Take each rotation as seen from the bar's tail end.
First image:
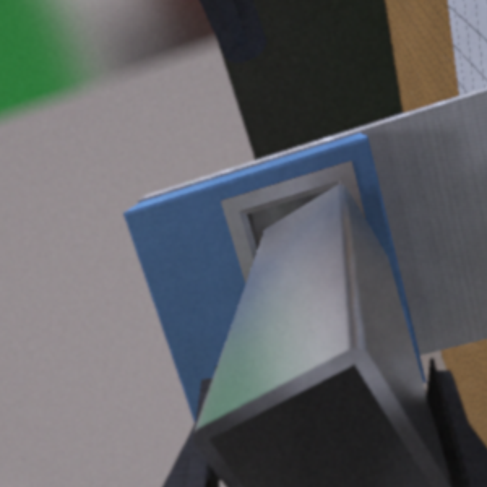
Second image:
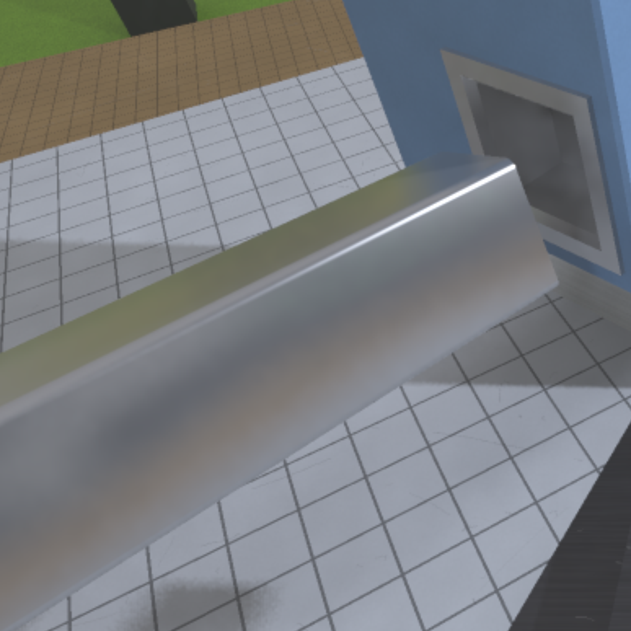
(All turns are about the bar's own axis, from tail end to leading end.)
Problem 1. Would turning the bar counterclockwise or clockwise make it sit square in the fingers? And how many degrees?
clockwise, 29 degrees
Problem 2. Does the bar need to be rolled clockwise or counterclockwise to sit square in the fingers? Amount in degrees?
clockwise, 29 degrees
